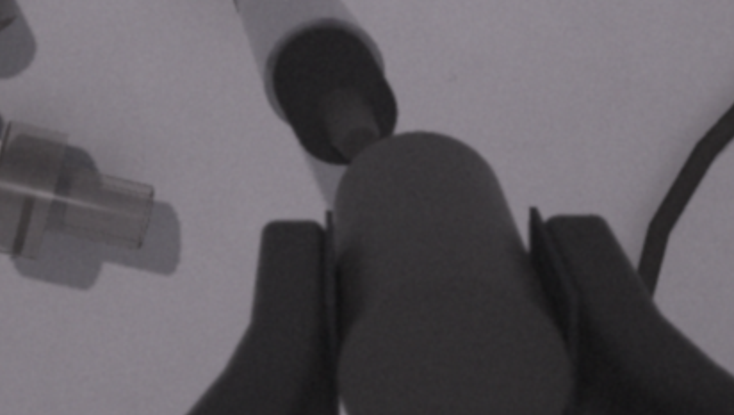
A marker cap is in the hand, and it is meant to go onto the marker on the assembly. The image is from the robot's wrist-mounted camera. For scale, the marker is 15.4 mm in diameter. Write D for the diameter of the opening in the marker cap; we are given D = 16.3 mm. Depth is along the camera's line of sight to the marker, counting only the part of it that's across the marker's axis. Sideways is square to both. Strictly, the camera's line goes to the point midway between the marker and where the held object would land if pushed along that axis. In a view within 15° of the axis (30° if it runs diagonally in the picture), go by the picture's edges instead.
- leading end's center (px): (418, 208)
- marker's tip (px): (361, 145)
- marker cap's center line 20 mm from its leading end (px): (437, 306)
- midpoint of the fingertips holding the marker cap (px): (430, 277)
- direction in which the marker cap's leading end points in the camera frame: [0.09, -0.26, 0.96]
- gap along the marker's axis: 12.9 mm
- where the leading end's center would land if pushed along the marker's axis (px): (391, 164)
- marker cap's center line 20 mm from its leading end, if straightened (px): (472, 300)

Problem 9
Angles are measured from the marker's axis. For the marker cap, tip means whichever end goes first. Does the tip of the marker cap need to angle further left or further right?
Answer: Further left

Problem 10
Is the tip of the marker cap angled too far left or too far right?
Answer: Too far right

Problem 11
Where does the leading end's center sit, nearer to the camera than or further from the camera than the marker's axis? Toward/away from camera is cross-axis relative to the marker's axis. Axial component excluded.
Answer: further

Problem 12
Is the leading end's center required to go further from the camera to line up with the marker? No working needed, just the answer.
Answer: no

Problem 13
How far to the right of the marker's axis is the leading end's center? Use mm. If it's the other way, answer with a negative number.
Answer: 2.0

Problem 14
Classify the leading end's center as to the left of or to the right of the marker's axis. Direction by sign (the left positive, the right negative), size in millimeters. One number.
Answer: -2.0
